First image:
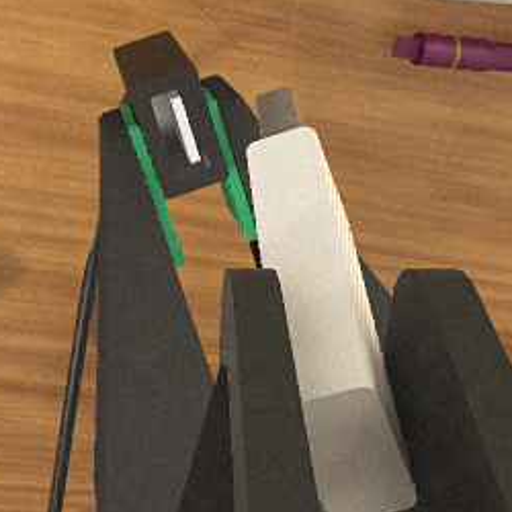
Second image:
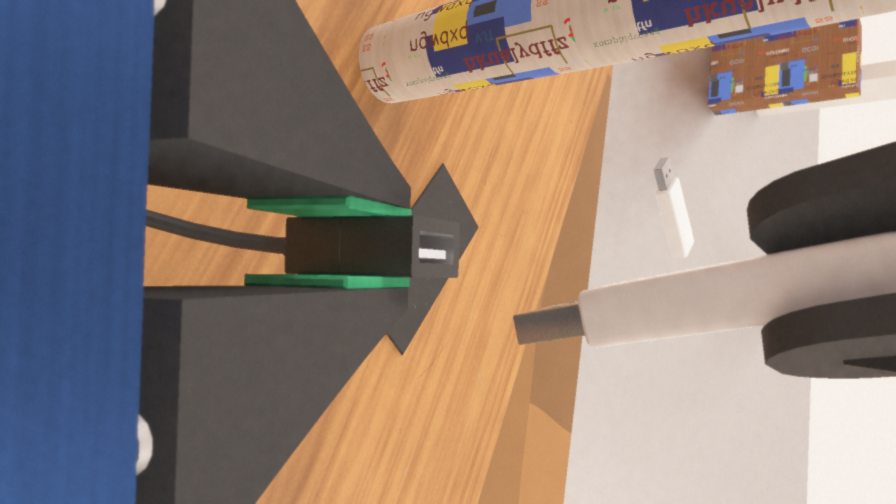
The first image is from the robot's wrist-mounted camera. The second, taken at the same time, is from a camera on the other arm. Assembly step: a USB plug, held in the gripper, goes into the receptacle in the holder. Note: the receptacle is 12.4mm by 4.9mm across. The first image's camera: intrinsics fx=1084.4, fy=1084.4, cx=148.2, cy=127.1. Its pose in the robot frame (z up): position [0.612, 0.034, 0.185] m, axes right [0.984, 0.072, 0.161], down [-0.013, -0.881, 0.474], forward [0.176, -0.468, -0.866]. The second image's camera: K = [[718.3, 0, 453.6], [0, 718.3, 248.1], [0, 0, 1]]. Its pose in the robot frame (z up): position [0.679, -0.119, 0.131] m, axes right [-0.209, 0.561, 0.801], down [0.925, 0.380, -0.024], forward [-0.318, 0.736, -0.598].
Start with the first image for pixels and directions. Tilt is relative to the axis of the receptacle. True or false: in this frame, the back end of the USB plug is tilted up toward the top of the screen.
False
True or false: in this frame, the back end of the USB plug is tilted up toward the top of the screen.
False
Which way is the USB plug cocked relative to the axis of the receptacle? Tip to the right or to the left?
Right
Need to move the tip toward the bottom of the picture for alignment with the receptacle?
Yes
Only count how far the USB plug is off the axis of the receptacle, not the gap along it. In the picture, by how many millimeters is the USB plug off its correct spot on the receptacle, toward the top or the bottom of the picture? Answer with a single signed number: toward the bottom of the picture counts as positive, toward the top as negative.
-5.3 mm
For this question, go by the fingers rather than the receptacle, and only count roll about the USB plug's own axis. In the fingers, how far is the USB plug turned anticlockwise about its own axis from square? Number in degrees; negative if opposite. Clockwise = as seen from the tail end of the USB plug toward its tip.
21.1
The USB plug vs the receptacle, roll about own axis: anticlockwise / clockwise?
Anticlockwise
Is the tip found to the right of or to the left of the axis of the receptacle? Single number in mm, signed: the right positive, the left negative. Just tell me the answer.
10.5
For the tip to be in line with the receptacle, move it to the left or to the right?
Left
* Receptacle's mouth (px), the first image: (180, 134)
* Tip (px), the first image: (287, 129)
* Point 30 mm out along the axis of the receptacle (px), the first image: (222, 215)
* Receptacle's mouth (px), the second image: (437, 248)
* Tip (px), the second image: (535, 324)
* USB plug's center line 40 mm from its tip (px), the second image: (814, 279)
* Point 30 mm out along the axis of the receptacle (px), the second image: (623, 250)
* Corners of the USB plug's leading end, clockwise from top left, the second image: (511, 315), (551, 305), (557, 333), (517, 345)
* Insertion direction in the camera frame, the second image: [-0.91, -0.01, 0.42]
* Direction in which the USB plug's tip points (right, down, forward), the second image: [-0.77, 0.20, 0.60]
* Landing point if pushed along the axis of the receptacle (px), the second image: (440, 319)
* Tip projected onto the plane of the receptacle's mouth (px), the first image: (257, 94)
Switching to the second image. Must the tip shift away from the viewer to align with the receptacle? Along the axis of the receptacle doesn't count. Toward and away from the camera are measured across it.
No
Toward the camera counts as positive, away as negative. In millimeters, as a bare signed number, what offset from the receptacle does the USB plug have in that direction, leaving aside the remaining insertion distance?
-2.1
